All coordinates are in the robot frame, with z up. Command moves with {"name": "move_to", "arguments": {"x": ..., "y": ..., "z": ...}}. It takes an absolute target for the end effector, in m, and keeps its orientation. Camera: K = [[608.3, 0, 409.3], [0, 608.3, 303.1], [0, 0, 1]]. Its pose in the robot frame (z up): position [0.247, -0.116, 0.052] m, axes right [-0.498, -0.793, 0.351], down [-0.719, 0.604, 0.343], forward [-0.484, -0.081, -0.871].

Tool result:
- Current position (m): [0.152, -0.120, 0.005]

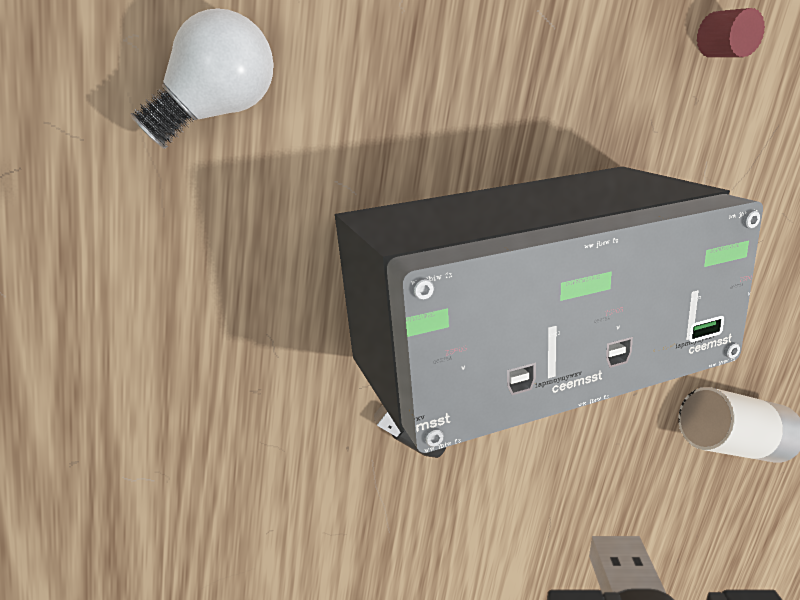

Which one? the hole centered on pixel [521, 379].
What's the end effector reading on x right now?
0.152 m
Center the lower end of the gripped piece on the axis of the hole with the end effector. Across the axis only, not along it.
{"name": "move_to", "arguments": {"x": 0.122, "y": -0.139, "z": 0.005}}
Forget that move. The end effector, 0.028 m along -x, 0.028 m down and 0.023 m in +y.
{"name": "move_to", "arguments": {"x": 0.124, "y": -0.097, "z": -0.023}}
